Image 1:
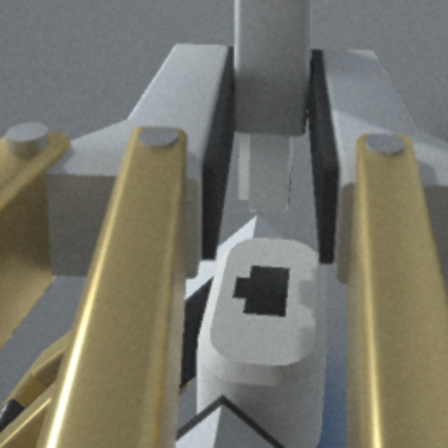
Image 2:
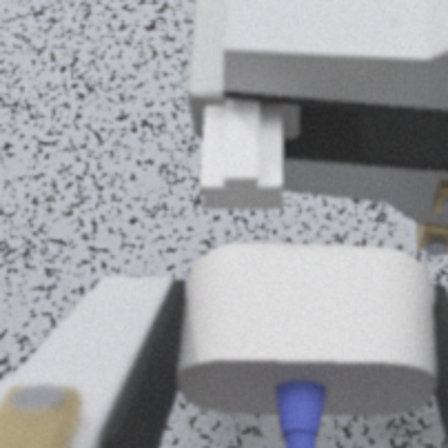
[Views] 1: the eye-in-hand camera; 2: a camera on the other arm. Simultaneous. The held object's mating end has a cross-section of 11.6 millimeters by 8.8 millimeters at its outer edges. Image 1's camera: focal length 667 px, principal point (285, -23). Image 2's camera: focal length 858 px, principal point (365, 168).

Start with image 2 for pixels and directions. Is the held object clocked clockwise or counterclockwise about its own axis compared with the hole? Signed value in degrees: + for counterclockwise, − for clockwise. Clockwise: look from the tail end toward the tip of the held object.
-1
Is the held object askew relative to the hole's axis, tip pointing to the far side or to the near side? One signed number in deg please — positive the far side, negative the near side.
0
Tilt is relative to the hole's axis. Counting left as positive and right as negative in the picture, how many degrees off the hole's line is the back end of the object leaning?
3°
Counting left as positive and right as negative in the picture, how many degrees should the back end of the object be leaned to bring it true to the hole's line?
-3°
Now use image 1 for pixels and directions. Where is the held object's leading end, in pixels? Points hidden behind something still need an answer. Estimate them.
(270, 195)
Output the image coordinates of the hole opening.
(267, 289)
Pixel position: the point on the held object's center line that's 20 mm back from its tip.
(274, 88)
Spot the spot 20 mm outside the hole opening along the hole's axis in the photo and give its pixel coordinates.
(271, 183)
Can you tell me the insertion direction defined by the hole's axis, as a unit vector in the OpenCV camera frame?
[-0.04, 0.97, 0.24]
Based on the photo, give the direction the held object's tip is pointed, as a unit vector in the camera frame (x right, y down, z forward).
[-0.03, 0.98, 0.20]
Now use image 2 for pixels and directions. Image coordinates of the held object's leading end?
(242, 198)
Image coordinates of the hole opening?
(305, 273)
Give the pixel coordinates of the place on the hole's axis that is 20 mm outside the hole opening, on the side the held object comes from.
(309, 157)
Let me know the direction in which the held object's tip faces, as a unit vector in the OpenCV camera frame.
[0.05, 0.83, -0.56]
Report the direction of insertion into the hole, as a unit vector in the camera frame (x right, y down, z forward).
[0.01, 0.82, -0.57]
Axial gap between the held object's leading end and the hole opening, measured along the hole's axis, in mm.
12 mm
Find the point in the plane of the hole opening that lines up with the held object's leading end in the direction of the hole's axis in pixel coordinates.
(236, 269)
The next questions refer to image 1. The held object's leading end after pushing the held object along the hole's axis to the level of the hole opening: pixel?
(268, 252)
